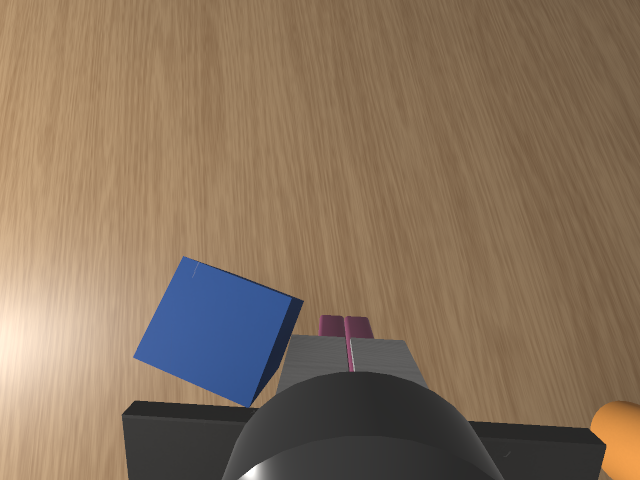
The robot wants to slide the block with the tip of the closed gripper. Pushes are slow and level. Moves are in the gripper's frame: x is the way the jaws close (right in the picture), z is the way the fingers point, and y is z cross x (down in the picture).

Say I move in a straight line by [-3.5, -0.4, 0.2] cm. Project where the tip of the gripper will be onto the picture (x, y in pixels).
[277, 323]

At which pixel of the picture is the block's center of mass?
[239, 322]

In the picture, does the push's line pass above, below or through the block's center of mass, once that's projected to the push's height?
Through it

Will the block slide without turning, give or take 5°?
Yes
